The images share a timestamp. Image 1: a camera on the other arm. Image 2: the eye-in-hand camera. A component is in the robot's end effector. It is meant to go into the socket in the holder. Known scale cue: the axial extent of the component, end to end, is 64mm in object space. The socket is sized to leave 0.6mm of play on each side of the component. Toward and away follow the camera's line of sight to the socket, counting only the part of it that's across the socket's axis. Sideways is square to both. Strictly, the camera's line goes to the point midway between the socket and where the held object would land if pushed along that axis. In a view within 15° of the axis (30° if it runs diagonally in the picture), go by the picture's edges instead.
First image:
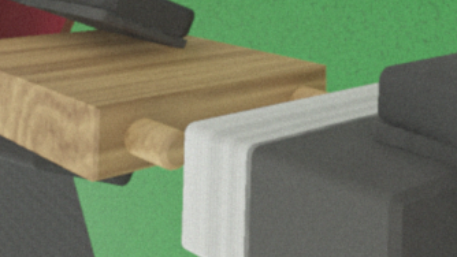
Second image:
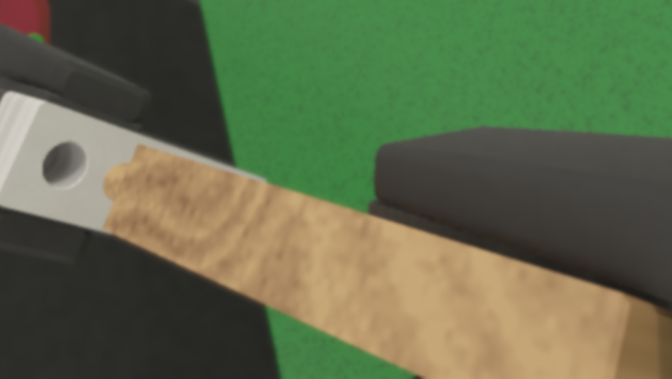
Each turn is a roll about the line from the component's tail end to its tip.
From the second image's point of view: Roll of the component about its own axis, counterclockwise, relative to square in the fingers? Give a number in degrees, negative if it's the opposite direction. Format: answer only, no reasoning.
-23

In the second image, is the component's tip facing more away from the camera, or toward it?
away

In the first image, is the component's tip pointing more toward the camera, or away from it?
toward

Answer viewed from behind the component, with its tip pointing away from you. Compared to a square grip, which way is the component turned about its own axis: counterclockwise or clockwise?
clockwise

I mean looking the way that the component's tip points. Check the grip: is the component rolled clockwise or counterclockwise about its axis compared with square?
clockwise
